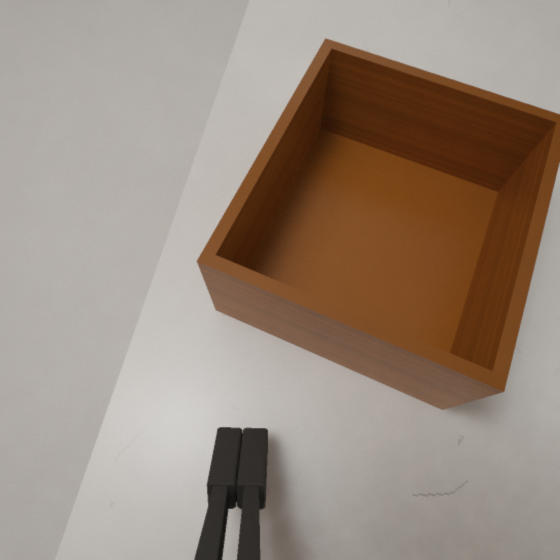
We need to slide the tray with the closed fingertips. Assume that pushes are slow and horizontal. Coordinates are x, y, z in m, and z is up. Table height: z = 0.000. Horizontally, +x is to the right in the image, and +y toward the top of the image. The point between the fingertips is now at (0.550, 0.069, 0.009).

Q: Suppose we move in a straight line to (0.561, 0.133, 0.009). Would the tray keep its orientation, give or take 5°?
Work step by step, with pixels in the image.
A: The push goes from (242, 438) to (277, 258).
In the image, it goes mostly up.
The center of mass is at (379, 227). Projected to the push's height, it's at (375, 236).
The push's line passes left of the center of mass.
Pushing up, left of the center of mass, turns it clockwise.
Answer: No.
